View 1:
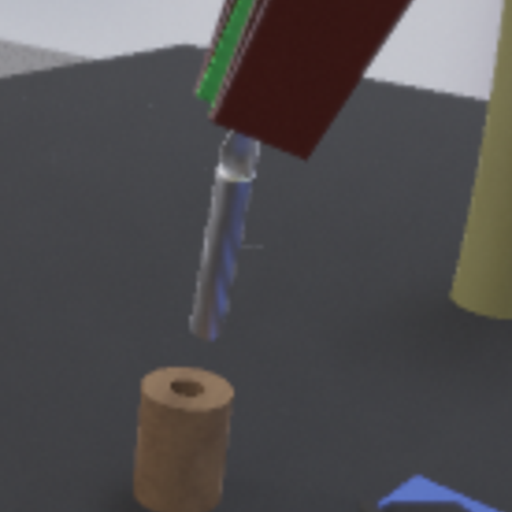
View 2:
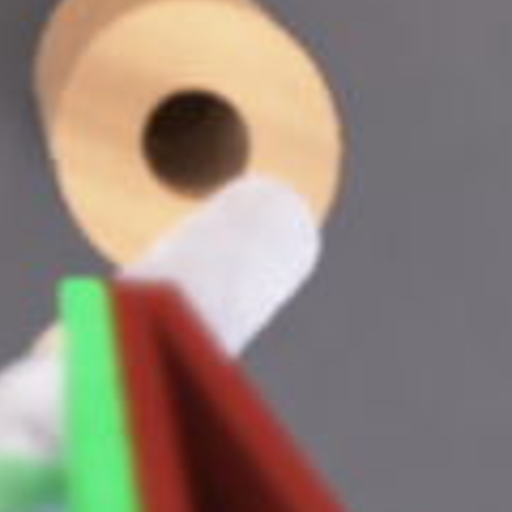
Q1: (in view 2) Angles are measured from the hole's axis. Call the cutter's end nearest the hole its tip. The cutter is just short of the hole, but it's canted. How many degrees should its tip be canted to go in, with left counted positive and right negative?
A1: +20°
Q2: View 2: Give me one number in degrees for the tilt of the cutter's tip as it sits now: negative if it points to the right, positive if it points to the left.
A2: -20°
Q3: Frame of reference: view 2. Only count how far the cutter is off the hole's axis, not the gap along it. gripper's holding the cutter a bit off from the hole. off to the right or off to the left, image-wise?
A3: to the right
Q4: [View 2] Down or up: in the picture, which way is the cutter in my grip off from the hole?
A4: down
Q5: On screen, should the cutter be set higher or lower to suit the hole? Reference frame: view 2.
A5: higher
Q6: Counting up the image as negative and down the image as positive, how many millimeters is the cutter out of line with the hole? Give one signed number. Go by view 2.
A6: +2.9 mm
